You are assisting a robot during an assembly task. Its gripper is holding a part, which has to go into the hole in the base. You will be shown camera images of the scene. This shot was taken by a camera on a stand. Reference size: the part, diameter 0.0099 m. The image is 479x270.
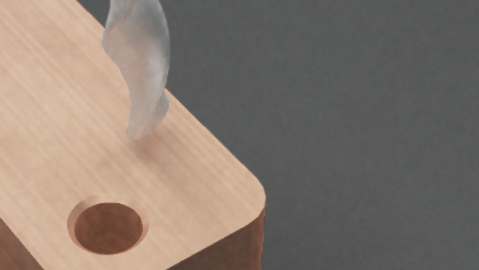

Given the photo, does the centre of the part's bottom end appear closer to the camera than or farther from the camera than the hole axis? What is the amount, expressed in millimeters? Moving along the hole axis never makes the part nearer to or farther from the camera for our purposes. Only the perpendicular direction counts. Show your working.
Lower end at (147, 117), hole at (108, 223)
Gap along the axis ≈ 2.9 mm
Pushed straight in, it lands at (148, 130)
Its miss has a component of 90.3 px farther from the camera
Scale that way ≈ 4.77 px/mm
Offset = 90.3 / 4.77 = 18.9 mm
Answer: farther, 18.9 mm
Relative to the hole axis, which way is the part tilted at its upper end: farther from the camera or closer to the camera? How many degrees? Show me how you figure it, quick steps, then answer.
If it were straight, the part would be seen about 45° from end-on
It's seen about 38° from end-on
Its upper end leans 45 - 38 = 7° closer to the camera, so its lower end points farther from the camera
Answer: closer, 7°
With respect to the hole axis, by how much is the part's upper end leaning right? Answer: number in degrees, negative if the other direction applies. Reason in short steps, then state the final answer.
Lower end at (147, 117)
20 mm back along its center line: (134, 32)
If it were straight, that would be at (144, 19)
The difference has a component of 11.0 px left
At about 6.92 px/mm, that's 11.0 / 6.92 = 1.6 mm
Its upper end leans asin(1.6 / 20) = 5° that way, so its lower end points right
Answer: -5
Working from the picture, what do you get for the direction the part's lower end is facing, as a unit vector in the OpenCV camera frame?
[0.11, 0.50, 0.86]
